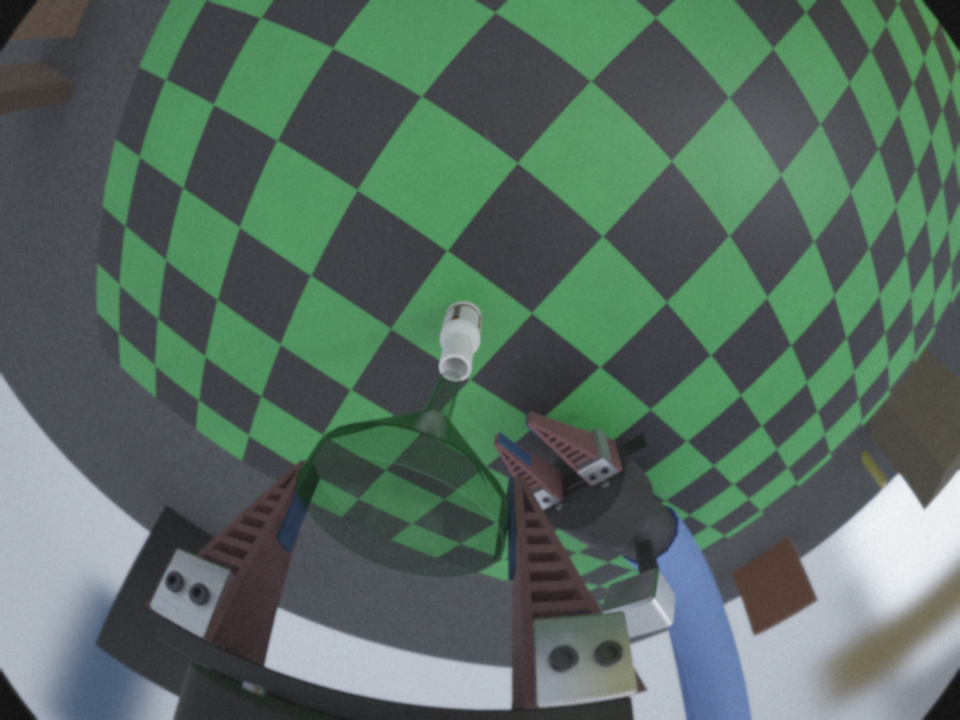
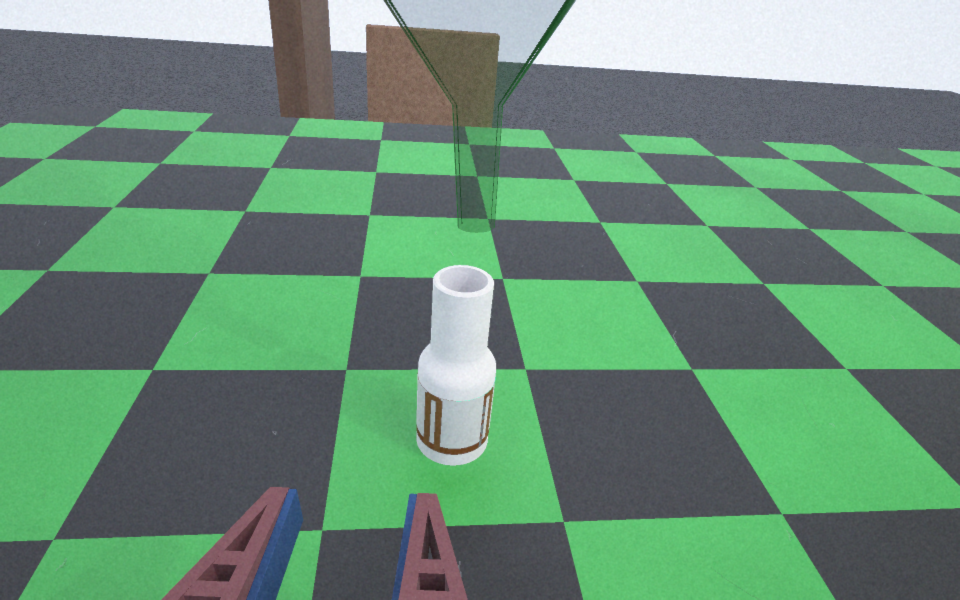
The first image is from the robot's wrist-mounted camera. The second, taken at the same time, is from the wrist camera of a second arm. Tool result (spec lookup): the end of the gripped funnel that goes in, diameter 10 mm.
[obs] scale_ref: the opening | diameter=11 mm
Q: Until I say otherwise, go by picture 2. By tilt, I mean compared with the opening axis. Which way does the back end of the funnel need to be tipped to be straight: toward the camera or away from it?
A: The back end needs to be tipped toward the camera.
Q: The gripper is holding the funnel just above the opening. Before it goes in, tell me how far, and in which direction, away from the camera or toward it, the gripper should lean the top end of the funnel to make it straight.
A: 5 degrees, toward the camera
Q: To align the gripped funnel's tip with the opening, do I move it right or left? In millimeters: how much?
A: 1.8 mm left
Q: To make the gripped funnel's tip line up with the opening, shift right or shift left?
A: Left
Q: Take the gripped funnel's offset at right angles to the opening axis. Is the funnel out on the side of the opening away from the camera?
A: Yes
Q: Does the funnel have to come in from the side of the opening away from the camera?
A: Yes
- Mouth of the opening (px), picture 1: (455, 368)
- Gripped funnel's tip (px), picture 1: (450, 379)
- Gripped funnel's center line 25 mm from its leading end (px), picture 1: (434, 421)
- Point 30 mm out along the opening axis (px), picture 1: (447, 415)
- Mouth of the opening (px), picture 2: (463, 279)
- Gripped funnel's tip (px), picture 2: (476, 226)
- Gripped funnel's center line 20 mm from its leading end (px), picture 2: (477, 131)
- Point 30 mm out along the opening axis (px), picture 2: (473, 148)
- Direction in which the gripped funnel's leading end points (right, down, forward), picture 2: [-0.01, 0.89, 0.46]
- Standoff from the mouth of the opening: 12.2 mm
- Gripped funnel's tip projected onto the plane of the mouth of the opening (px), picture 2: (472, 274)
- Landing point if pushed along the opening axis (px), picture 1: (453, 362)
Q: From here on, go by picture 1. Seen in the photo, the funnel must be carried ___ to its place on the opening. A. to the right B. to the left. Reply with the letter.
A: A
